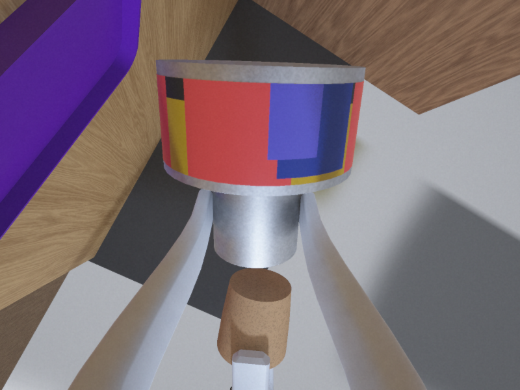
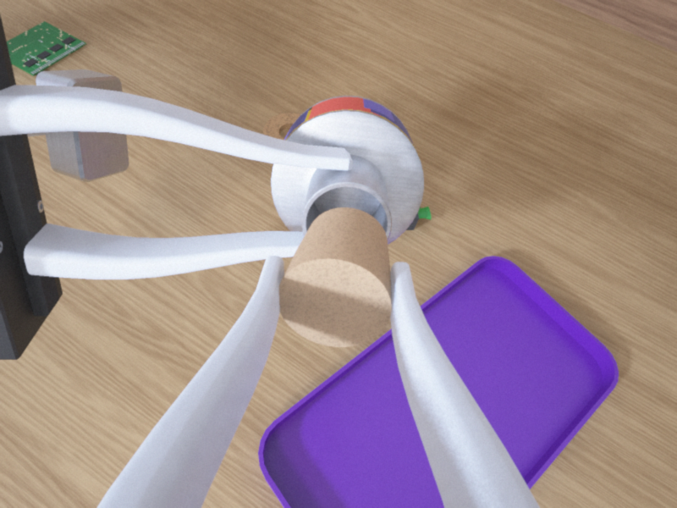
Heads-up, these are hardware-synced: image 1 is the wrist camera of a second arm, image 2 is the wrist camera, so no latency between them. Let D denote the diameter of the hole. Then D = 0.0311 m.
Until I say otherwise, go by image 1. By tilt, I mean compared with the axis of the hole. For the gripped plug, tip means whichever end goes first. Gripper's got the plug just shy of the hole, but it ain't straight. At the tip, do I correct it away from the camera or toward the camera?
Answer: Toward
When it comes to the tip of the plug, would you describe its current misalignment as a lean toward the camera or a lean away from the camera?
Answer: Away
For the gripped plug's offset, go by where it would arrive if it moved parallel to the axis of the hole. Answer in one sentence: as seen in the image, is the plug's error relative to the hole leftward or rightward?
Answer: Its error is rightward.
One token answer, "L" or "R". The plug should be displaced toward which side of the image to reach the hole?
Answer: L
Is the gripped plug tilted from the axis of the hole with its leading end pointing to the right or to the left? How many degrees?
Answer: right, 6 deg
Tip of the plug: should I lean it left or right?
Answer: Left.
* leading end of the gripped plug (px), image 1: (260, 283)
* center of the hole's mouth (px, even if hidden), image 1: (255, 245)
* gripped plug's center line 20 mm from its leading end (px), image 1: (255, 321)
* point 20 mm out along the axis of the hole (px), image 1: (254, 284)
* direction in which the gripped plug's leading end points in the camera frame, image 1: [0.13, -0.95, -0.28]
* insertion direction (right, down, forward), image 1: [0.03, -0.93, -0.38]
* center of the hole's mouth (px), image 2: (346, 225)
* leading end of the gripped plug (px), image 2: (347, 243)
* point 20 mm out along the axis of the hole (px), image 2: (346, 251)
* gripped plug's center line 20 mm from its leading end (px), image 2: (339, 279)
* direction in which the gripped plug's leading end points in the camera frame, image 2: [0.14, -0.57, 0.81]
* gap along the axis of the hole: 19.4 mm
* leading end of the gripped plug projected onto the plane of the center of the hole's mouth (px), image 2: (347, 218)
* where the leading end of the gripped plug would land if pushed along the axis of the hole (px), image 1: (262, 245)
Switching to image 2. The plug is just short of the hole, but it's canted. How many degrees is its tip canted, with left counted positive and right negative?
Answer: -6°
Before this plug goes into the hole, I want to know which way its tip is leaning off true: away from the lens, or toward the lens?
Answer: Toward the lens
